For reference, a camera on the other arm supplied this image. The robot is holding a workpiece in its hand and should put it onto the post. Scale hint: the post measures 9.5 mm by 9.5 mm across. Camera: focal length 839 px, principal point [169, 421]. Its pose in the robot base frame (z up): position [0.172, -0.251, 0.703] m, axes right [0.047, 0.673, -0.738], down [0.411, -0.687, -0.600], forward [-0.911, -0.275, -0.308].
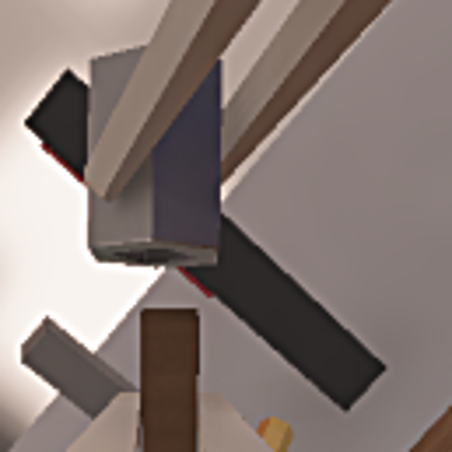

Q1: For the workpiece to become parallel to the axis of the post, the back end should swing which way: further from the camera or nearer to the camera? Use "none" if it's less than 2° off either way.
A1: nearer
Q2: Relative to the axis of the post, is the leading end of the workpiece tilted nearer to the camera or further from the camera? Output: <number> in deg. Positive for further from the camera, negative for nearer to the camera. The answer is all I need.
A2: -19
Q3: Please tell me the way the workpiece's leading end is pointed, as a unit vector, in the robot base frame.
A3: [0.41, -0.70, -0.59]
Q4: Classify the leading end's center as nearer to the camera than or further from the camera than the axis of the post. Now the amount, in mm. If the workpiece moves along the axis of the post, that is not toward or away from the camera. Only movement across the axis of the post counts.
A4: Can't tell exactly from this view: probably between 6 mm nearer and 6 mm further. A closer look or another angle would help.
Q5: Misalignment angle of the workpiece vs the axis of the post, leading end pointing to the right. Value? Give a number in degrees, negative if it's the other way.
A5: -1
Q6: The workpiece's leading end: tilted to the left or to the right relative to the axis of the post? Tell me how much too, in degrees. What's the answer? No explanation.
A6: left, 1°
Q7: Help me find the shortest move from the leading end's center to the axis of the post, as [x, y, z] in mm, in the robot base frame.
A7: [-3.5, 1.5, -2.1]
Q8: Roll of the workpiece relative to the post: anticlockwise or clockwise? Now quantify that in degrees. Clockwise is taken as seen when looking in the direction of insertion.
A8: clockwise, 31°
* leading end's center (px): [154, 256]
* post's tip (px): [169, 313]
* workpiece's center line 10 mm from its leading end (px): [155, 192]
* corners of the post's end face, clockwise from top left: [141, 308], [197, 308], [199, 320], [139, 320]
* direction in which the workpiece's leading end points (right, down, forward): [-0.02, 1.00, 0.00]
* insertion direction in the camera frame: [0.00, 0.94, 0.33]
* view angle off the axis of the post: 78°
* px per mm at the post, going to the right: 6.1
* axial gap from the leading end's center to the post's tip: 10 mm
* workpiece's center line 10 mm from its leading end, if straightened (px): [153, 190]
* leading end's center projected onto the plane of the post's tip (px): [154, 318]
